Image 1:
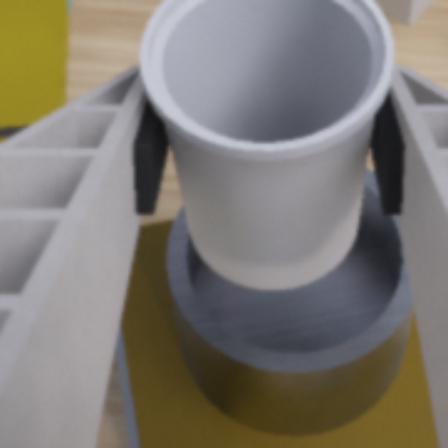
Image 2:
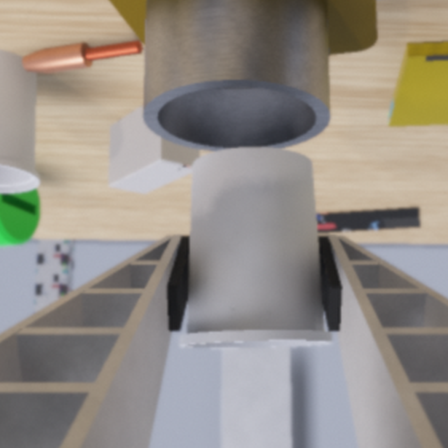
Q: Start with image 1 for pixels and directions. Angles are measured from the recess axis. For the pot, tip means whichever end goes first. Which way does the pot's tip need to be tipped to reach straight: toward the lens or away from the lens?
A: Away from the lens, by 2°.
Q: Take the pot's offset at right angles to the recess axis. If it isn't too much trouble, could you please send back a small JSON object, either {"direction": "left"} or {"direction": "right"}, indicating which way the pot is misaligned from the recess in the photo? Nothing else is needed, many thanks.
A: {"direction": "left"}
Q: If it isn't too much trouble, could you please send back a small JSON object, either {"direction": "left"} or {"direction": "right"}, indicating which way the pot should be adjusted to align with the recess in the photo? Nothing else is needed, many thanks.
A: {"direction": "right"}
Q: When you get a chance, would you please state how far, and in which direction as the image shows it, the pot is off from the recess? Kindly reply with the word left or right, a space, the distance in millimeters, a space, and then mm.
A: left 3.3 mm
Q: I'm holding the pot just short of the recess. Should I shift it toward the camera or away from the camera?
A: I should shift it toward the camera.
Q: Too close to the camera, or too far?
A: Too far.
